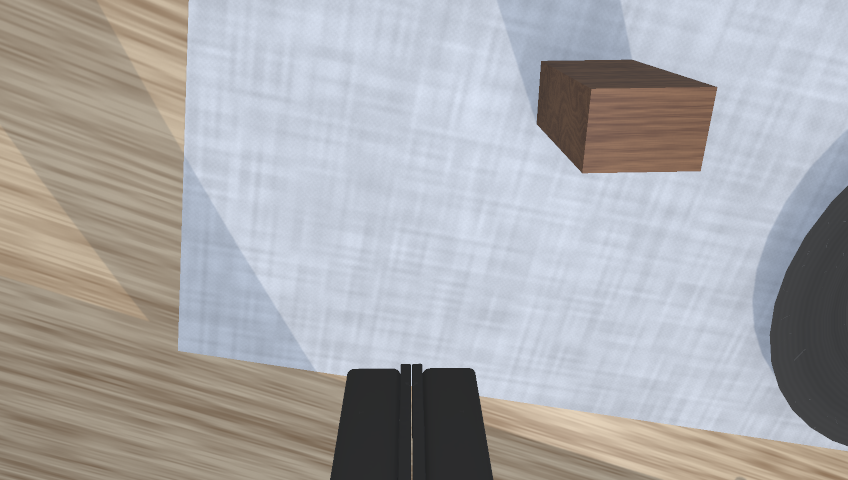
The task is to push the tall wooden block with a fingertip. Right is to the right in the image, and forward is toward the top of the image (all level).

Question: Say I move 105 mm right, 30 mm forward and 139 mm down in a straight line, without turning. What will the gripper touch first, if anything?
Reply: The tall wooden block
